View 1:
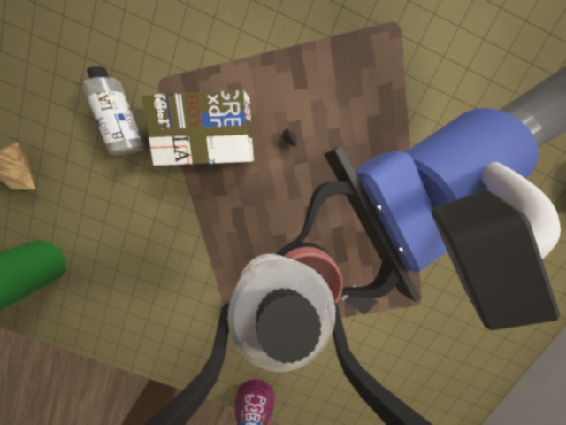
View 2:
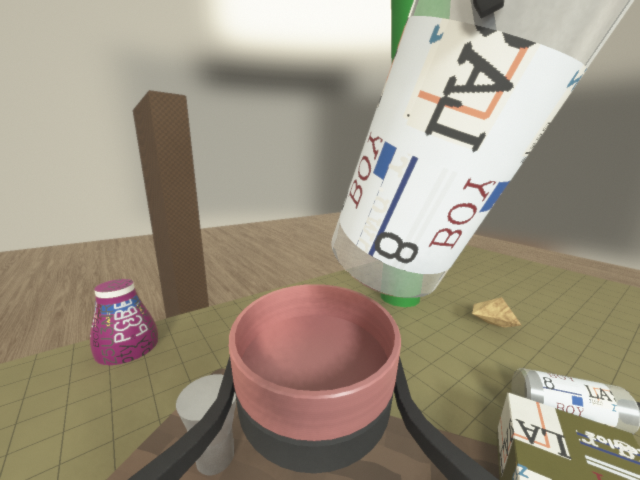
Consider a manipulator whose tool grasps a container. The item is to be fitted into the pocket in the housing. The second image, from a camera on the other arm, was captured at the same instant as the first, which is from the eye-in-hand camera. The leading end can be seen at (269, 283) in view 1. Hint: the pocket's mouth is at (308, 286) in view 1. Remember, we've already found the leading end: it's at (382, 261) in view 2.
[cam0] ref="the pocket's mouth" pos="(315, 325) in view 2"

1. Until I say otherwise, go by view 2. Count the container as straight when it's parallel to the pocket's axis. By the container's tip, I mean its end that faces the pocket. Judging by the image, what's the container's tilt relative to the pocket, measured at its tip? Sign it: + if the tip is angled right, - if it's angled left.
-15.5°
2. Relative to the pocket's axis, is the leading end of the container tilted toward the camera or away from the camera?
Away
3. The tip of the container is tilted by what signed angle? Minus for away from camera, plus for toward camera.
-11.3°
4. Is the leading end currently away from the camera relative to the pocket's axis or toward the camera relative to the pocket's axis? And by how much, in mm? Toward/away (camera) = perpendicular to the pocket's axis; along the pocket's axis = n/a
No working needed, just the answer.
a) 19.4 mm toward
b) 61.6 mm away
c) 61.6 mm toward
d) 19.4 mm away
d
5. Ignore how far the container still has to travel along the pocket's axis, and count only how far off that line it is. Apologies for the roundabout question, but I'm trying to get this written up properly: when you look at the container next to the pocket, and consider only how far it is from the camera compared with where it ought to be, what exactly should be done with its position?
Move it closer to the camera
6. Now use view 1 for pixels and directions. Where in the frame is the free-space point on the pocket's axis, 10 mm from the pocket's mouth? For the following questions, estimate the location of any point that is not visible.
(311, 294)
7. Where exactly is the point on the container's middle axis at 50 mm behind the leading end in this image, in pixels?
(277, 302)
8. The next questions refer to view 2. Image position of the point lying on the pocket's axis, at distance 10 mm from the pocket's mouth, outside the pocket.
(315, 292)
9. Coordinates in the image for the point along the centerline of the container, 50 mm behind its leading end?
(473, 77)
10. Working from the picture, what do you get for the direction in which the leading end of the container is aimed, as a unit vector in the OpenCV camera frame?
[-0.26, 0.78, 0.57]
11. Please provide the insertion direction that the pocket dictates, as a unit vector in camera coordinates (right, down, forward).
[-0.02, 0.92, 0.39]
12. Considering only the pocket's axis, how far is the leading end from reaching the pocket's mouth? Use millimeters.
11.3 mm
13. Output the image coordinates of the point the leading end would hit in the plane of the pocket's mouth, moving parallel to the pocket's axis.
(378, 292)
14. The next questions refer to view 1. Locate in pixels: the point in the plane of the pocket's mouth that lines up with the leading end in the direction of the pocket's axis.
(269, 275)
